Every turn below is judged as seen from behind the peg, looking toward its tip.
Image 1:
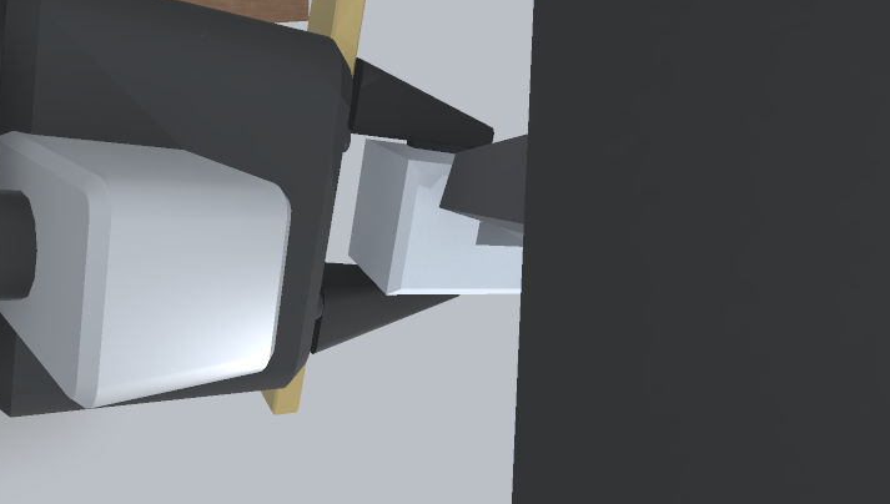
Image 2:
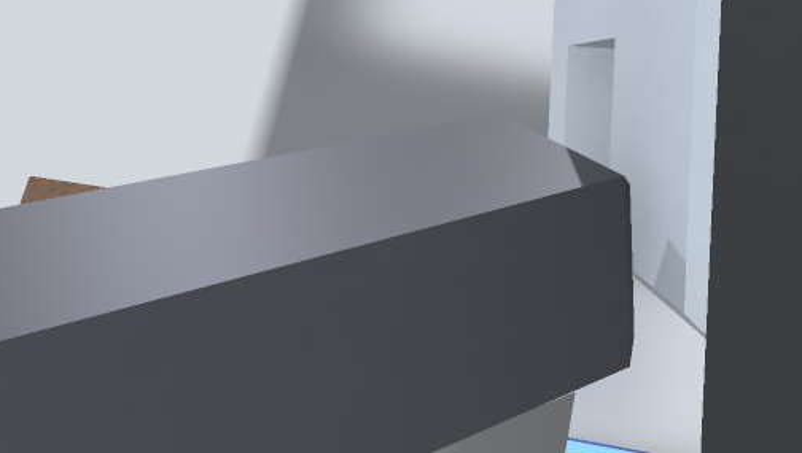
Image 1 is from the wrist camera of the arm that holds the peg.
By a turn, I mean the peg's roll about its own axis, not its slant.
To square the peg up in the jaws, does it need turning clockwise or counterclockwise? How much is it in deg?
counterclockwise, 15°

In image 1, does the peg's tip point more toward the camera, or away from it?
away
